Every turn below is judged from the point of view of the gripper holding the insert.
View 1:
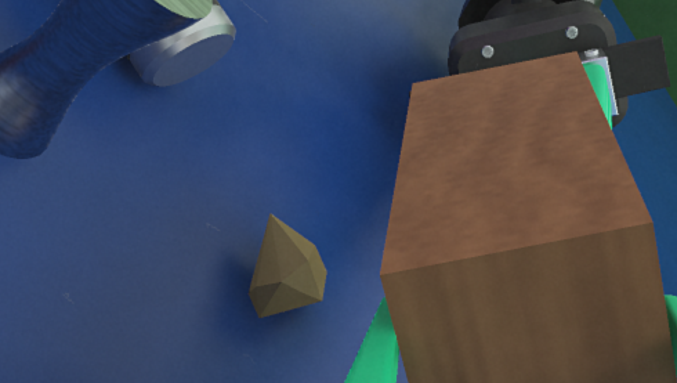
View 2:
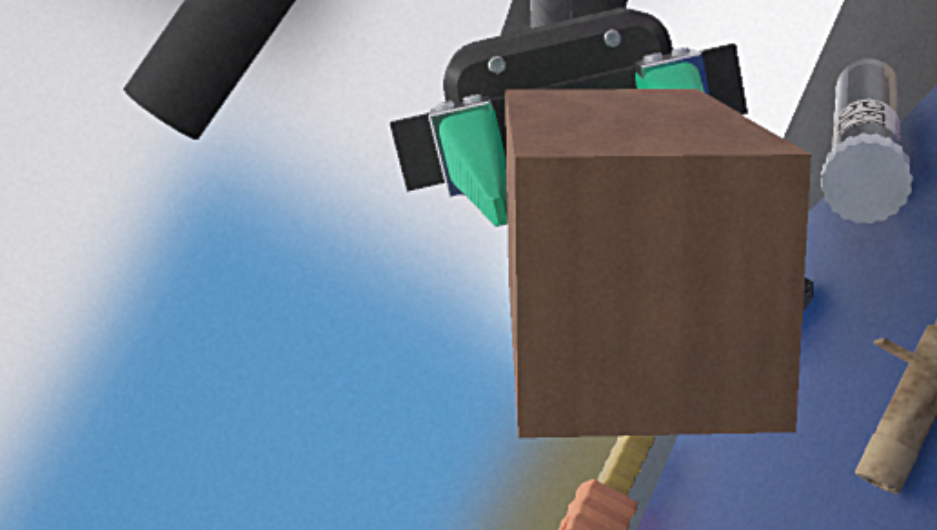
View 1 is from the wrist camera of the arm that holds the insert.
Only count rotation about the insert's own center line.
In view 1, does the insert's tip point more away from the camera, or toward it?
away
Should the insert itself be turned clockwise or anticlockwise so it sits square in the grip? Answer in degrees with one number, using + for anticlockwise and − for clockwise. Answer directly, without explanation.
-12
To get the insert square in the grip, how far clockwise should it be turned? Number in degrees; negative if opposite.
12
